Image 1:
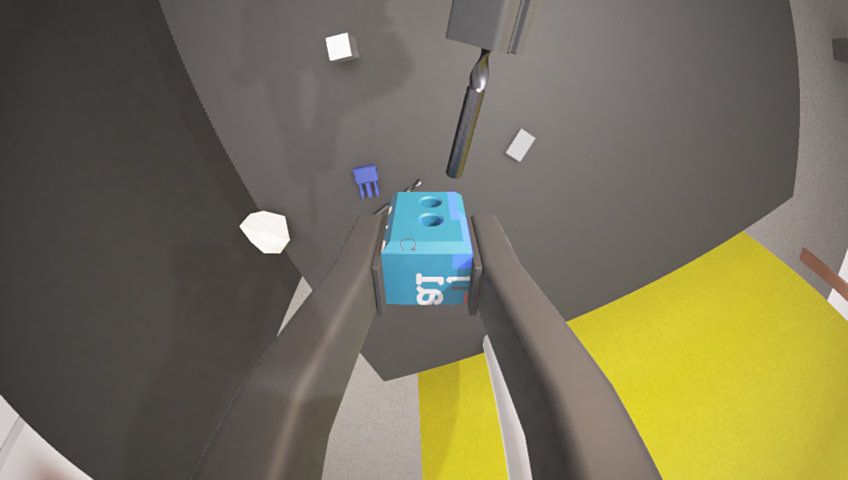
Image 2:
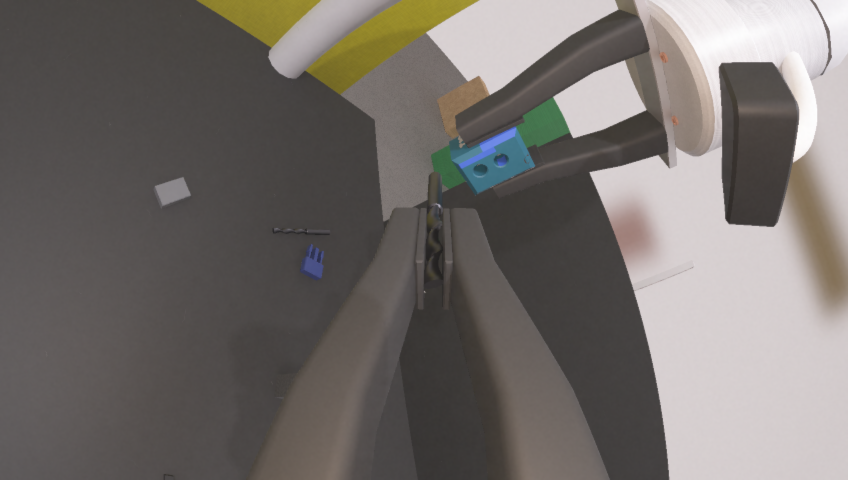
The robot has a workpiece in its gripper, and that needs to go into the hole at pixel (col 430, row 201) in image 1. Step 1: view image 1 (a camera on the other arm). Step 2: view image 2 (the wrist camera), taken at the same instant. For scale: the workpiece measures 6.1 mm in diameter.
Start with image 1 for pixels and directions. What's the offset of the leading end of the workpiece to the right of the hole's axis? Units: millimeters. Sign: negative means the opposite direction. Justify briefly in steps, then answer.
Leading end at [453, 175], hole at [430, 201]
Gap along the axis ≈ 0.6 mm
Pushed straight in, it lands at [453, 176]
Its miss has a component of 21.8 px to the right
Scale that way ≈ 2.93 px/mm
Offset = 21.8 / 2.93 = 7.4 mm
Final answer: 7.4
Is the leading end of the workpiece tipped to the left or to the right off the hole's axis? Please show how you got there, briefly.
Leading end at [453, 175]
30 mm back along its center line: [473, 97]
If it were straight, that would be at [455, 94]
The difference has a component of 17.5 px to the right
At about 3.02 px/mm, that's 17.5 / 3.02 = 5.8 mm
Its rear end leans asin(5.8 / 30) = 11° that way, so its leading end points to the left
Final answer: left
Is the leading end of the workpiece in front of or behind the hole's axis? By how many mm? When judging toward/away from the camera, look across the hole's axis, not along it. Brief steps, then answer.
Image 1: leading end at [453, 175], hole at [430, 201]
Image 2: leading end at [435, 177], hole at [480, 170]
Let g be the gap along the axis, d the offset away from image 1's camera, and s the offset to the right in image 1
s ≈ 7.5 mm
In image 1 it looks 9.8 mm out along the axis: 0.88 g + 0.47 d - 0.02 s = 9.8
In image 2 it looks -21.0 mm across the axis (right is positive): -0.98 d - 0.21 s = -21.0
Solving: g = 0.7 mm, d = 19.8 mm
Final answer: 19.8 mm behind
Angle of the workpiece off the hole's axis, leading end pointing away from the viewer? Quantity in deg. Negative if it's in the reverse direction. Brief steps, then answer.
Leading end at [453, 175]
30 mm back along its center line: [473, 97]
If it were straight, that would be at [455, 94]
The difference has a component of 1.1 px toward the viewer
At about 0.53 px/mm, that's 1.1 / 0.53 = 2.1 mm
Its rear end leans asin(2.1 / 30) = 4° that way, so its leading end points away from the viewer
Final answer: 4
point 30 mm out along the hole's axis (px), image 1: [431, 107]
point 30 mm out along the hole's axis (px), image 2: [490, 212]
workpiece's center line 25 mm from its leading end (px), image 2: [434, 201]
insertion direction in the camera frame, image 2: [-0.01, -0.69, 0.72]
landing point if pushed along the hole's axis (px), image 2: [435, 176]
